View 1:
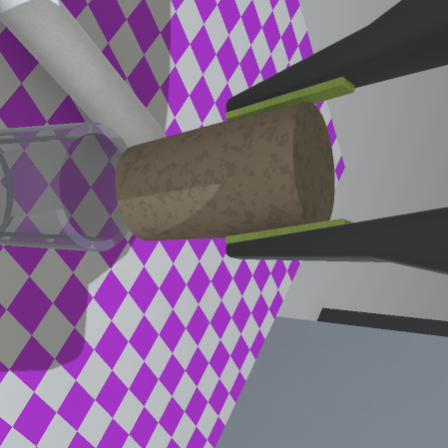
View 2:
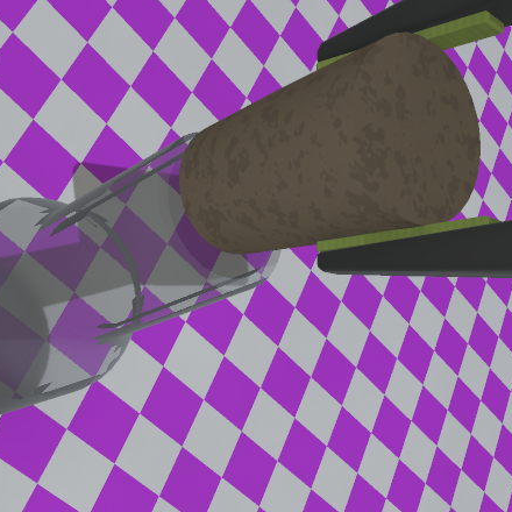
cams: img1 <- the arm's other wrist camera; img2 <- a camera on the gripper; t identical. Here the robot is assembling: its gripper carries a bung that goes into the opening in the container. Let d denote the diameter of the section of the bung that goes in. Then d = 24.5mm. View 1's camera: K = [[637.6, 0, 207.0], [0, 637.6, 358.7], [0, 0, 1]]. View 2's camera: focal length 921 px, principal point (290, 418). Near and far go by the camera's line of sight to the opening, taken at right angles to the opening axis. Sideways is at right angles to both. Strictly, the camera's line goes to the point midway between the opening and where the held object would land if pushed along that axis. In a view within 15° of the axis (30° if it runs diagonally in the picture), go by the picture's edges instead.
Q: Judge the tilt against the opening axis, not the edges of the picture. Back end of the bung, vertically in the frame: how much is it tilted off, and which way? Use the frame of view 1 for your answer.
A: 7°, up

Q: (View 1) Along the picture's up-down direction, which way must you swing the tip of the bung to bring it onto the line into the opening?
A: Upward

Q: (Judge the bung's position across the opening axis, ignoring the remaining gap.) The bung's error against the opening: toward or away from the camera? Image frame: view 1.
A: Away

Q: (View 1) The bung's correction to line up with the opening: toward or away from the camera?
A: Toward

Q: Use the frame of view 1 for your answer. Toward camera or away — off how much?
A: 5.4 mm away from the camera.

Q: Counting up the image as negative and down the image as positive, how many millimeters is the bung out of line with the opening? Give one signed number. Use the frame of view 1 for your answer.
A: +1.2 mm

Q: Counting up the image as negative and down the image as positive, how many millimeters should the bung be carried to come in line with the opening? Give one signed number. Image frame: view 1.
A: -1.2 mm

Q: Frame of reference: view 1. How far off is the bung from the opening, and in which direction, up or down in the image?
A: 1.2 mm down

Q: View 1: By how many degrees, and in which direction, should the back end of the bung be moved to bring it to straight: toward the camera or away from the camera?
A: 6°, toward the camera
